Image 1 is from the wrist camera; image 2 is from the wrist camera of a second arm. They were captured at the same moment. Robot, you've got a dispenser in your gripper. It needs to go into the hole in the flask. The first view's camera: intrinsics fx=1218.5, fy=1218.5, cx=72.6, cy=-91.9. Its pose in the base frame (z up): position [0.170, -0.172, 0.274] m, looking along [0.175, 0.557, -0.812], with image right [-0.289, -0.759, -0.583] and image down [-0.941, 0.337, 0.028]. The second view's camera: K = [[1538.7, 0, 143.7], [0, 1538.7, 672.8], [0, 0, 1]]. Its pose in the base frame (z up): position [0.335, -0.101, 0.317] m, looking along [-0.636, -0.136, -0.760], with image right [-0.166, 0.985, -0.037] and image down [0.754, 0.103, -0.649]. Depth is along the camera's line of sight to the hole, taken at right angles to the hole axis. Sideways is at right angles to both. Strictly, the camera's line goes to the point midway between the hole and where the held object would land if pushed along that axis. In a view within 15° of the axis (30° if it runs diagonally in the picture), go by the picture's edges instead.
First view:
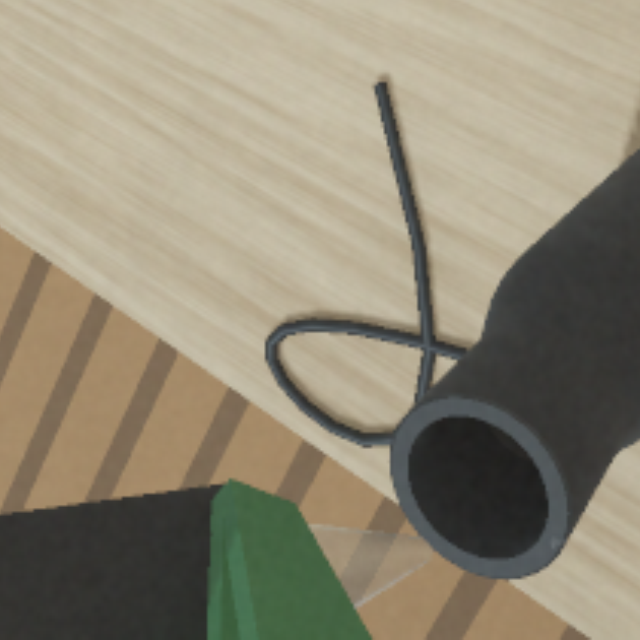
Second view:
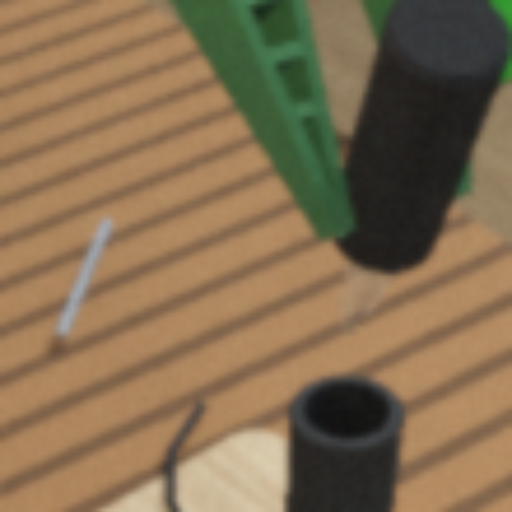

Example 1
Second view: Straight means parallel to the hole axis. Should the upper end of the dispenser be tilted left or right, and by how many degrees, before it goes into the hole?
Left, 9 degrees
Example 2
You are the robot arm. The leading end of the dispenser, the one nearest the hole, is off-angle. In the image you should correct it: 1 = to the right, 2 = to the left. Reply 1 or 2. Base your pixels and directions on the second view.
1
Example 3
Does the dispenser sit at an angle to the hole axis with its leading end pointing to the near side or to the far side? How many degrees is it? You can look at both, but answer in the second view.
far side, 18 degrees
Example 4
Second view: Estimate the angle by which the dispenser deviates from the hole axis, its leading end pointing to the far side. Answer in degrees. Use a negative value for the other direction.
18
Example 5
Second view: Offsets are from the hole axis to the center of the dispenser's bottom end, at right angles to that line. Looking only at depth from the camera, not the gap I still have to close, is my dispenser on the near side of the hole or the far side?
It's on the near side.
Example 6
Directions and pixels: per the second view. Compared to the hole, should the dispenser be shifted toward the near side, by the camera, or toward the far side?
Toward the far side, 1.0 mm.
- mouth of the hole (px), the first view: (475, 487)
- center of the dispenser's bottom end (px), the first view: (422, 549)
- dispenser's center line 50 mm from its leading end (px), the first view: (40, 634)
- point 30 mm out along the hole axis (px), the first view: (374, 620)
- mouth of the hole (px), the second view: (346, 410)
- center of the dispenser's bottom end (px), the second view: (348, 330)
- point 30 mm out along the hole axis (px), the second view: (358, 266)
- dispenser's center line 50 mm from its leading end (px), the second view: (419, 122)
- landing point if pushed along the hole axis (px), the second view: (342, 413)
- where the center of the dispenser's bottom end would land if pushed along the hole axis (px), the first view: (478, 477)
